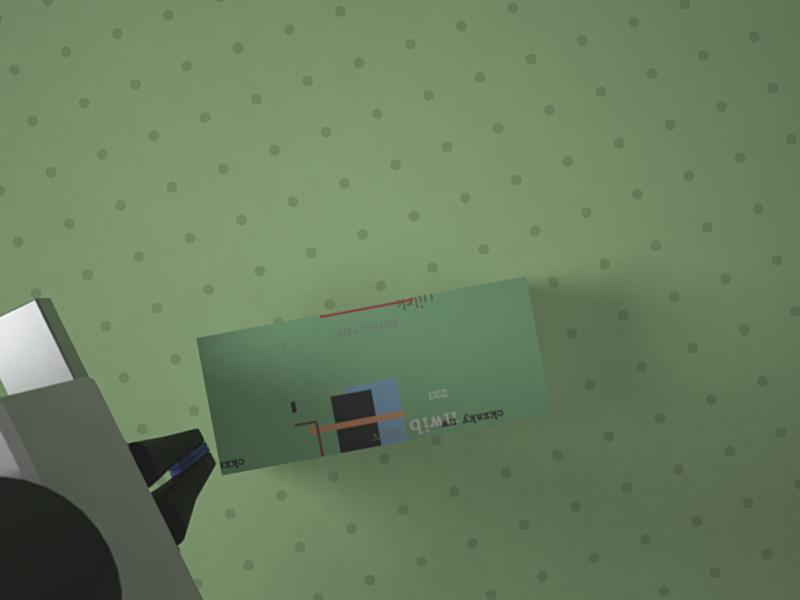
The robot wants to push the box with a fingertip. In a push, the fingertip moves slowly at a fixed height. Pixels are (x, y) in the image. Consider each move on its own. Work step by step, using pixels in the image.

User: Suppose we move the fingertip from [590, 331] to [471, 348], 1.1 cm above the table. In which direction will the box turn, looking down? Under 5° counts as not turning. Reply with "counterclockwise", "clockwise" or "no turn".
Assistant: Center of mass: [377, 365]
The line of the push goes through the center of mass.
That leaves almost no lever to turn it.
Answer: no turn

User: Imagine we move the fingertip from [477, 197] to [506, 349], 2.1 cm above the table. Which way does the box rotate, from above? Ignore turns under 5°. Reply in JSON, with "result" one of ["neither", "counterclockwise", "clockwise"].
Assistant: Center of mass: [377, 365]
Looking along the push, its line passes 5.2 cm left of the center of mass.
Pushing on the left turns it clockwise.
Answer: {"result": "clockwise"}

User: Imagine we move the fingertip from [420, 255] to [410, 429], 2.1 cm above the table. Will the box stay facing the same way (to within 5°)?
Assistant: Center of mass: [377, 365]
Looking along the push, its line passes 1.5 cm left of the center of mass.
Pushing on the left turns it clockwise.
Answer: No.

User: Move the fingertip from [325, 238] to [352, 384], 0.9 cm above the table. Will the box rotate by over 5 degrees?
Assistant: Center of mass: [377, 365]
Looking along the push, its line passes 1.3 cm right of the center of mass.
Pushing on the right turns it counterclockwise.
Answer: Yes.

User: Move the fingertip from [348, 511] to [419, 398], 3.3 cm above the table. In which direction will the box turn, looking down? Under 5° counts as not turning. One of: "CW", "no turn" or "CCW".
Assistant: Center of mass: [377, 365]
Looking along the push, its line passes 2.0 cm right of the center of mass.
Pushing on the right turns it counterclockwise.
Answer: CCW
